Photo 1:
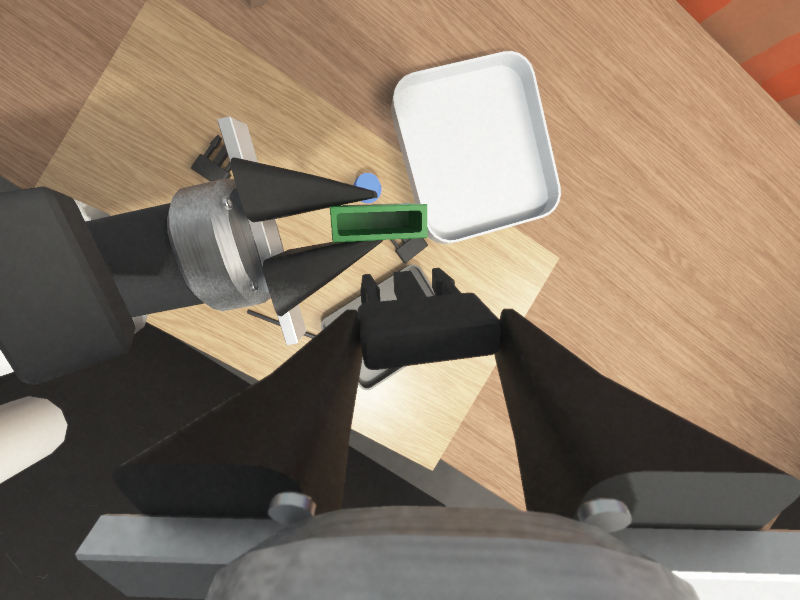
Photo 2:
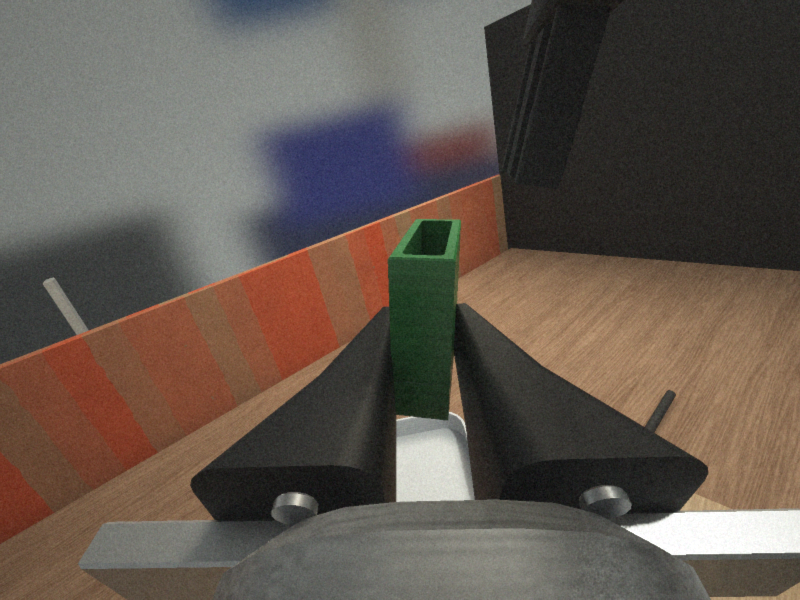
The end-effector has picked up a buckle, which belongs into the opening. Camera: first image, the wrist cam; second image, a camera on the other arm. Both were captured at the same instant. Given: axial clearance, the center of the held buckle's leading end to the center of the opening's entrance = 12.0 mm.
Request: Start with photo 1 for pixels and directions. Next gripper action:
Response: Swing the buckle's tail end 8 degrees toward the top of the picture, pivoting on its leading end. Move the buckle 6.3 mm left and 20.2 mm toward the top of the picture. Then push it straight in.
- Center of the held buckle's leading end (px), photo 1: (402, 281)
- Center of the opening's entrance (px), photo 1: (380, 223)
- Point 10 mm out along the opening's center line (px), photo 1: (383, 224)
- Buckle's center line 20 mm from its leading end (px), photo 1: (413, 302)
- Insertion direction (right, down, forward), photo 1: [-0.17, -0.27, 0.95]
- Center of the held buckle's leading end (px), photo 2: (525, 178)
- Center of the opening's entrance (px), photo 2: (431, 234)
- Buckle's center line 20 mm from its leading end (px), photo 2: (551, 74)
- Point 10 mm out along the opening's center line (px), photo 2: (431, 190)
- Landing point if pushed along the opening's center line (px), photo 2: (519, 231)
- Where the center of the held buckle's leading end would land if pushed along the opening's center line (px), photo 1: (396, 274)
